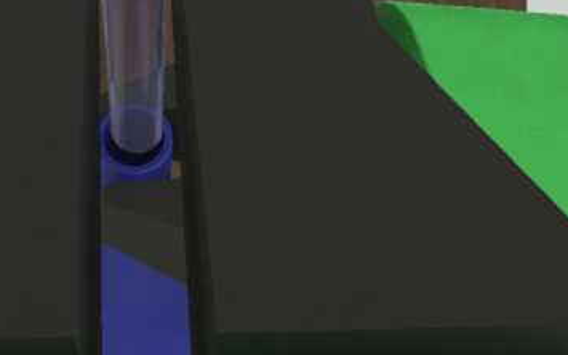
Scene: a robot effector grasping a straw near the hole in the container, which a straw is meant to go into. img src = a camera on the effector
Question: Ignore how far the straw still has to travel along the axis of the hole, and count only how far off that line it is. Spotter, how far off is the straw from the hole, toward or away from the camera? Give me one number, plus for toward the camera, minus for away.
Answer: +2.1 mm
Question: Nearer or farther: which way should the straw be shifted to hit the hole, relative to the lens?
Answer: Farther
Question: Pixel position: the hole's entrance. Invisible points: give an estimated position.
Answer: [133, 137]
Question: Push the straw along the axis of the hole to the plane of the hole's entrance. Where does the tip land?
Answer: [137, 146]
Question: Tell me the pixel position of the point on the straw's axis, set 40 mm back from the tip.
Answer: [134, 12]
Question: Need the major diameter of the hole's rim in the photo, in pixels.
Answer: 62 px
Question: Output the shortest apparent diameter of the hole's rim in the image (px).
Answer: 56 px
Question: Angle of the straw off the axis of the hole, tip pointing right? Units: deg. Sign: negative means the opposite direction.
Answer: 0
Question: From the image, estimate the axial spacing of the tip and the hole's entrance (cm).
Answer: 0.73 cm
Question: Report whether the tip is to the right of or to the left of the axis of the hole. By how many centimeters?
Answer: right, 0.06 cm
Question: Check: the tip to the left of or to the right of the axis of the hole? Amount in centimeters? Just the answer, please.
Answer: right, 0.06 cm
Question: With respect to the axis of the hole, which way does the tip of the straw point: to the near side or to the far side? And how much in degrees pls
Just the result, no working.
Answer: far side, 2 degrees
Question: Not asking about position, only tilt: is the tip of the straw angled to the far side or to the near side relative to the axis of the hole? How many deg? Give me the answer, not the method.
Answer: far side, 2 degrees
